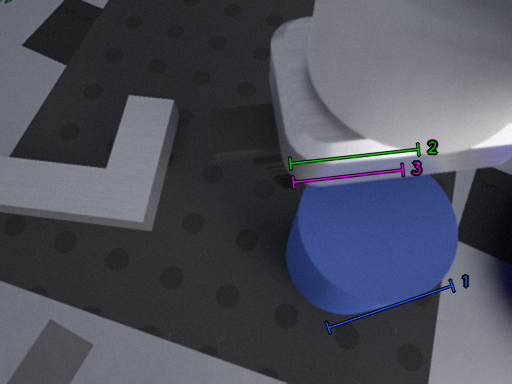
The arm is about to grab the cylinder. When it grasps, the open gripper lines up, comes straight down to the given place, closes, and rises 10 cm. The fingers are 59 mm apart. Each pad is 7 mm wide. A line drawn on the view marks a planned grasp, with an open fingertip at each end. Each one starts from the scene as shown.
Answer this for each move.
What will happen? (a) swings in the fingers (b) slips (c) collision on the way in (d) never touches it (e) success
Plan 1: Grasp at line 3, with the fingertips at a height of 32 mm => b
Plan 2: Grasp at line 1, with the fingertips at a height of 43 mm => b
